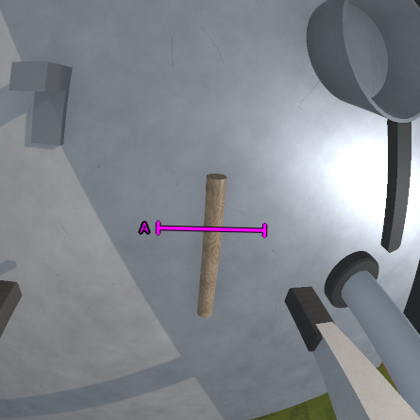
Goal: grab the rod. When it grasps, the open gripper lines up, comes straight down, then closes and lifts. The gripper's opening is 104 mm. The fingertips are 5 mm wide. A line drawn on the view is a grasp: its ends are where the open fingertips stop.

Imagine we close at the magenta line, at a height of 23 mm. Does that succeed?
No.
